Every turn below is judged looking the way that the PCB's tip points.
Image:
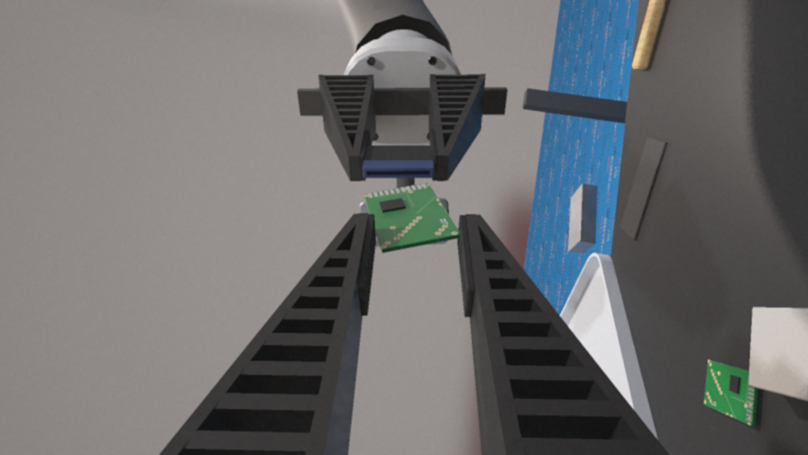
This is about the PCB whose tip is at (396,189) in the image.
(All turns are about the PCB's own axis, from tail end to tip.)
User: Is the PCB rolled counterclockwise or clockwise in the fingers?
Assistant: counterclockwise
